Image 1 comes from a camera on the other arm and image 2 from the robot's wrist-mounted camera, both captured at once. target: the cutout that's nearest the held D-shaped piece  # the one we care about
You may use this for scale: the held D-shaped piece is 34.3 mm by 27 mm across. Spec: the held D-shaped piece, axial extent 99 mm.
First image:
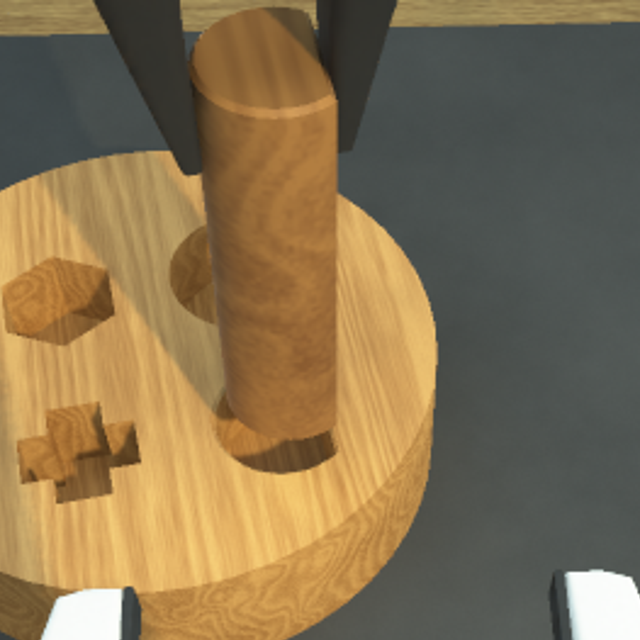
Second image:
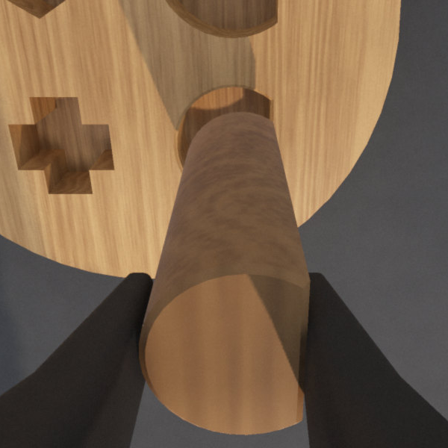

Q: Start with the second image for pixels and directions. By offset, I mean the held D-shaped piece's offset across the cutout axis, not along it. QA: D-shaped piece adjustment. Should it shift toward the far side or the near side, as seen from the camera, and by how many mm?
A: Near side, 2.2 mm
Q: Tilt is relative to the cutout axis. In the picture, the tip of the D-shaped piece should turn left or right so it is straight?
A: right
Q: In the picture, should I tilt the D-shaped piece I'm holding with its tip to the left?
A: No
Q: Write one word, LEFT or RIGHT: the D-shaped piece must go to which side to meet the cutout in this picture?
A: LEFT
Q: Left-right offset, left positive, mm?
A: -2.7 mm
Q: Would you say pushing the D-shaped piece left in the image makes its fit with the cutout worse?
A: No
